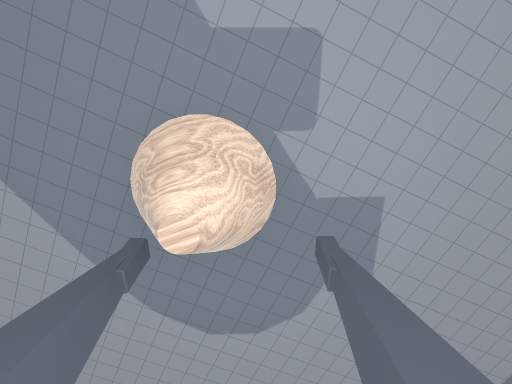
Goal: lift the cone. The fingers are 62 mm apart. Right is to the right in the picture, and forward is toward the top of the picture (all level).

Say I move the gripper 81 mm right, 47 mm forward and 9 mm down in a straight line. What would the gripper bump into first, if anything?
The cone
